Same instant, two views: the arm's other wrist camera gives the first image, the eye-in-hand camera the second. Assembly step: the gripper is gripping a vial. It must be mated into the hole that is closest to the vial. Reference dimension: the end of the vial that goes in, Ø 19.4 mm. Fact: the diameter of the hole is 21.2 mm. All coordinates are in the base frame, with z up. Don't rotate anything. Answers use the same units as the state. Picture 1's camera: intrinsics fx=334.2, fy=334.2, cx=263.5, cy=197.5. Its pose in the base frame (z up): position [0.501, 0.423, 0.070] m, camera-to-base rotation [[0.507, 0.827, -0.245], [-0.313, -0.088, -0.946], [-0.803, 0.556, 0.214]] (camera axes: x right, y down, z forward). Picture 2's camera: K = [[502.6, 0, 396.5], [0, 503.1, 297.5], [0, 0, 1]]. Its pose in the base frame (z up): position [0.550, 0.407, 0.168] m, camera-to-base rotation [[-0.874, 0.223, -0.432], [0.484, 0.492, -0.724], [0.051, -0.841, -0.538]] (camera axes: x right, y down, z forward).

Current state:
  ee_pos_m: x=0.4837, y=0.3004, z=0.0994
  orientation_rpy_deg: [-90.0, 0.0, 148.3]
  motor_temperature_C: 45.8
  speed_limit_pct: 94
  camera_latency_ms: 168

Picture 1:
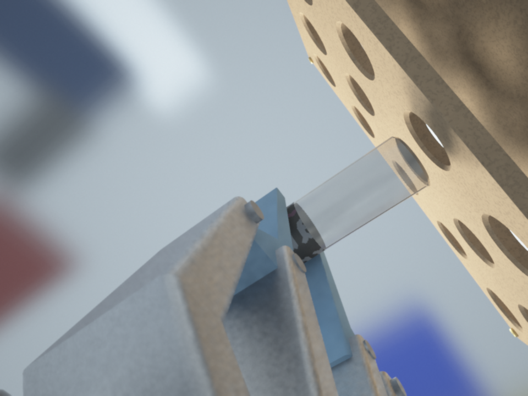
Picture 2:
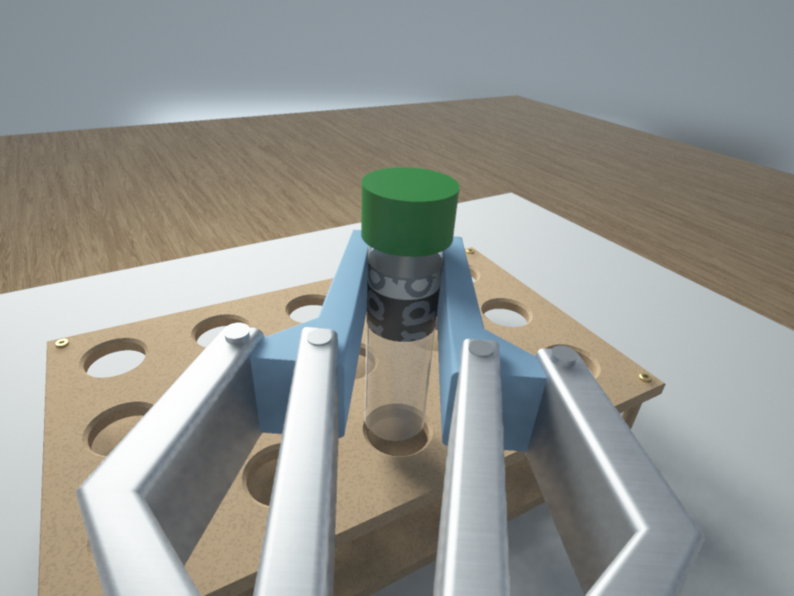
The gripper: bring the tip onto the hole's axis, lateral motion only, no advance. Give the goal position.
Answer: x=0.4809, y=0.2986, z=0.0994
